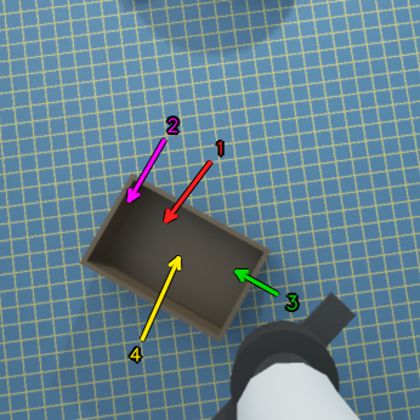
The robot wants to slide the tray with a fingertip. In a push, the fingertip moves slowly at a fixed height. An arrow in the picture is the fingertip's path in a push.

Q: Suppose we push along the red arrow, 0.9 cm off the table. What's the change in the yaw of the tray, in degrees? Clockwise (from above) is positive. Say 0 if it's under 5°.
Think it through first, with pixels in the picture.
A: The push goes from (209, 162) to (166, 220).
In the picture, it goes mostly down.
The center of mass is at (181, 256).
The push's line passes left of the center of mass.
Pushing down, left of the center of mass, turns it counterclockwise.
Answer: -29
